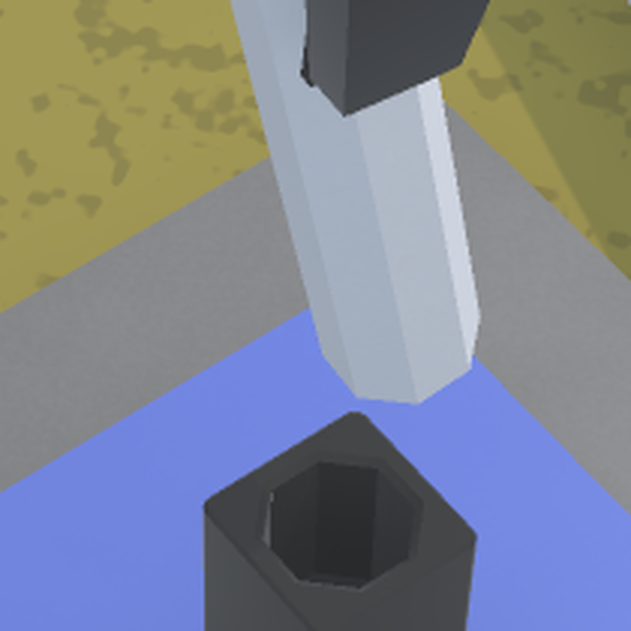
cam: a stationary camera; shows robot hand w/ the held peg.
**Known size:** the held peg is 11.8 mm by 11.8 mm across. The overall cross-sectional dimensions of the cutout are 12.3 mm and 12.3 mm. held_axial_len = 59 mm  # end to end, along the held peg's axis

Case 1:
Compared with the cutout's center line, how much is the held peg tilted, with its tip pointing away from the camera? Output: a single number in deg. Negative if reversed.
7.2

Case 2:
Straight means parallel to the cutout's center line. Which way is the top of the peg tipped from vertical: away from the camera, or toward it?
toward

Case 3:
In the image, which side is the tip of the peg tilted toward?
Right

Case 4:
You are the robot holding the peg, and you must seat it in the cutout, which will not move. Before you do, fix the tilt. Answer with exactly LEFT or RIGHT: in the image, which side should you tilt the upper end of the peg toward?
RIGHT

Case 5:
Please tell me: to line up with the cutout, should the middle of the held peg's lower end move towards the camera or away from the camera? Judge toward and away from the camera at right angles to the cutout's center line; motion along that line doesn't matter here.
Towards

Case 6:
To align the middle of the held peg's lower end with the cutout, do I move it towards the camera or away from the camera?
Towards

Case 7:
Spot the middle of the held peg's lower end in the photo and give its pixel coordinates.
(401, 336)

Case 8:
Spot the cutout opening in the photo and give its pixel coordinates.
(339, 519)

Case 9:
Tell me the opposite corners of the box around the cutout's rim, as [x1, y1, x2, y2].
[264, 458, 414, 582]

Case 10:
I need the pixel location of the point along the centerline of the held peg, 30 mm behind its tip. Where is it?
(356, 130)

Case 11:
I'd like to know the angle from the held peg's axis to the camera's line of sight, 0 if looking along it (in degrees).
30.4 degrees

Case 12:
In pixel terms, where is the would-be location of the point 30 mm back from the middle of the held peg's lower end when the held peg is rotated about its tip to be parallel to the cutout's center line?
(419, 89)

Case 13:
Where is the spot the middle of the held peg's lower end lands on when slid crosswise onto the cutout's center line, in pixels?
(347, 374)

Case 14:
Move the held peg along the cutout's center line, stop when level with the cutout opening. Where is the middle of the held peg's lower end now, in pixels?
(390, 483)
